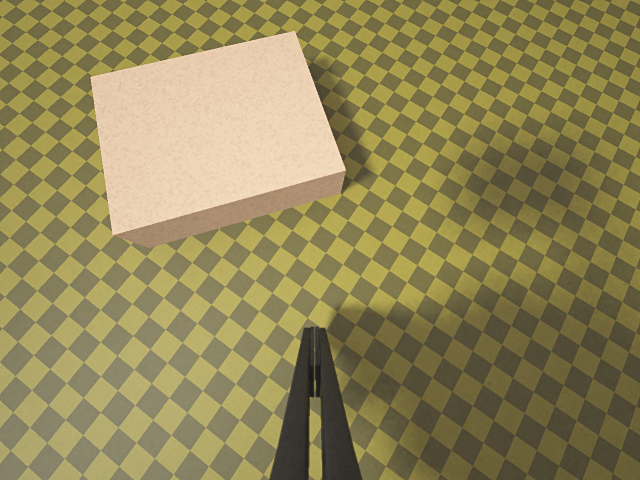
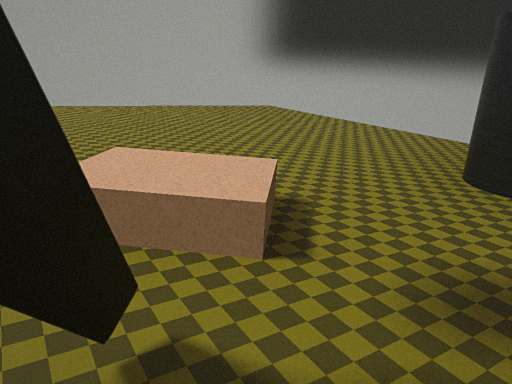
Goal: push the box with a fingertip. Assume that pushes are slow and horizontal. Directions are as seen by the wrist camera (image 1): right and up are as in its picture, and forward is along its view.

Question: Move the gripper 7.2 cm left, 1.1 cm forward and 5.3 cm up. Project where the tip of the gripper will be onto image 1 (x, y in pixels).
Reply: (133, 197)

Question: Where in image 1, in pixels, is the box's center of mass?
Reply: (222, 138)

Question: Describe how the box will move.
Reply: It slides, and turns clockwise by about 20° (seen from above).

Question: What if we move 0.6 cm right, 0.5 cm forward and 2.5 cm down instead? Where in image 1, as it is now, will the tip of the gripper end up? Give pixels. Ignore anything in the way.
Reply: (331, 403)

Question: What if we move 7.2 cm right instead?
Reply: (517, 341)

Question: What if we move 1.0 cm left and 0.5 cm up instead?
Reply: (287, 327)
